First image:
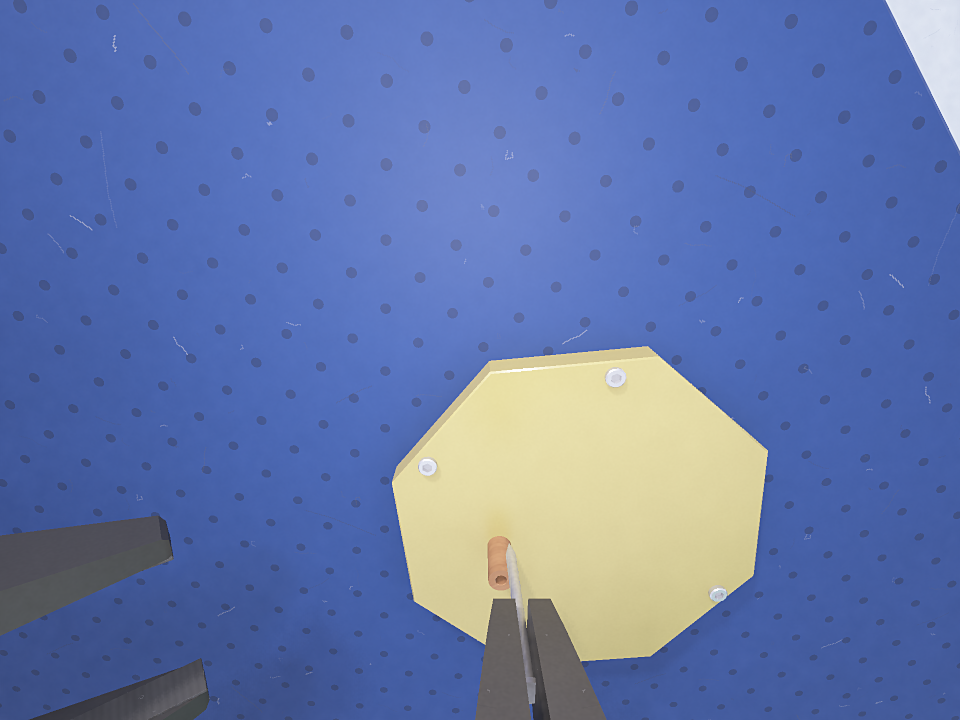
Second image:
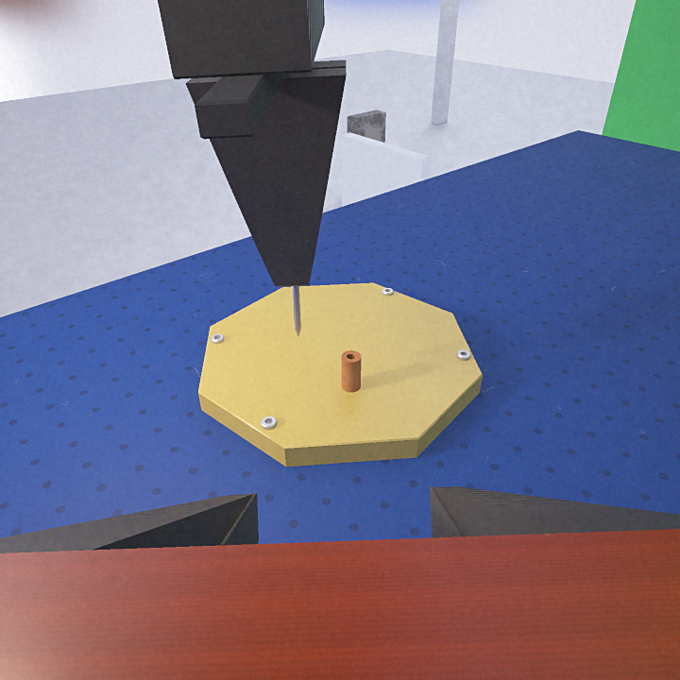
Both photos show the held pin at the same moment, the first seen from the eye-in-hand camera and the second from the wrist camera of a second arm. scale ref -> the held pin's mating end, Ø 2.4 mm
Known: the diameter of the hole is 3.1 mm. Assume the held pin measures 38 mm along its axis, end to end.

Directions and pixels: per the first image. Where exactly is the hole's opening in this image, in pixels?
(501, 580)

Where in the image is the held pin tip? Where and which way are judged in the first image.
(509, 544)

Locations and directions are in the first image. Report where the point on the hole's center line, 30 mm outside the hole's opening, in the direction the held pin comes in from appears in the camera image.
(506, 685)

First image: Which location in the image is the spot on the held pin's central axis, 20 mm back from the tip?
(518, 610)

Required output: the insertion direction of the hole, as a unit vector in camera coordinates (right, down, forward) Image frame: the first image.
[0.00, -0.33, 0.94]

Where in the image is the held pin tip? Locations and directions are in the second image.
(298, 336)

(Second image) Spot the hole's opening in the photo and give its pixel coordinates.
(351, 356)

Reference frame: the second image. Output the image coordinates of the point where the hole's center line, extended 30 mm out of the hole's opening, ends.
(351, 282)

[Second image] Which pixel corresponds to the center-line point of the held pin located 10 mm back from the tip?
(297, 312)

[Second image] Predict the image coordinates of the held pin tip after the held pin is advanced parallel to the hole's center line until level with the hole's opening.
(299, 353)

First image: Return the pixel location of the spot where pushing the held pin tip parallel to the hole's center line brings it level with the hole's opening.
(507, 524)

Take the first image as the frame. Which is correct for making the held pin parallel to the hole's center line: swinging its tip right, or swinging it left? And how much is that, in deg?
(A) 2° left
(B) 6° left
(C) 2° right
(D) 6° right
C

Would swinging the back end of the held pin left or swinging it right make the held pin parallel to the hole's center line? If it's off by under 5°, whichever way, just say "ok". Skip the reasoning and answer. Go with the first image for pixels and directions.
ok

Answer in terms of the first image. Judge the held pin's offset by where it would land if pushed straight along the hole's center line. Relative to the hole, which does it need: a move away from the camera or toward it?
away

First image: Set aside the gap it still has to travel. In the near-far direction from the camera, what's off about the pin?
It's too near the camera.

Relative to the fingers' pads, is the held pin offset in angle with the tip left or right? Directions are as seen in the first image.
Left
